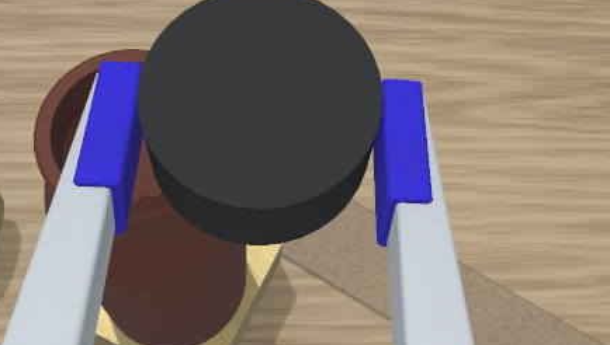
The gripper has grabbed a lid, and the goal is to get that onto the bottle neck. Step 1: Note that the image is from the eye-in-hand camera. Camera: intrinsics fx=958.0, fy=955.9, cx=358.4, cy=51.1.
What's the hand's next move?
Swing the lid's upper end 3° toward the camera, pivoting on its leading end. Move the lid 19.9 mm left and 5.7 mm away from the camera. Then slide it straight on.

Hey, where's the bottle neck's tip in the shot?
(127, 130)

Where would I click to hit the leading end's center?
(261, 139)

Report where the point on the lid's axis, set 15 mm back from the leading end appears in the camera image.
(261, 98)

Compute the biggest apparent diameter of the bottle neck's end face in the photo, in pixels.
182 px

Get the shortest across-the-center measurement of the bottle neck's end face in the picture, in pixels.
163 px

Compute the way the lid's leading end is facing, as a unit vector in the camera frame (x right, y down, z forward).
[-0.09, 0.46, 0.88]

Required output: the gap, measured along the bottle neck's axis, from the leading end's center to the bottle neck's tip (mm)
2.4 mm

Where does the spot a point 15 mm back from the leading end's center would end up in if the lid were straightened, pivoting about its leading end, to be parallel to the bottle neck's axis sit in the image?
(262, 102)

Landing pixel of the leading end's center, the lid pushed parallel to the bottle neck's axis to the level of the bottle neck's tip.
(260, 144)
